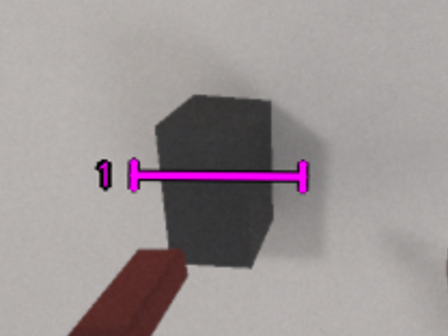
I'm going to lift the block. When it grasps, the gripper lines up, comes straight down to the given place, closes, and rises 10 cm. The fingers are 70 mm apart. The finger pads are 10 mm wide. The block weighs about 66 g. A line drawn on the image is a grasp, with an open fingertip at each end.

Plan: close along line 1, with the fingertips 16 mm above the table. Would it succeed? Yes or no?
Yes
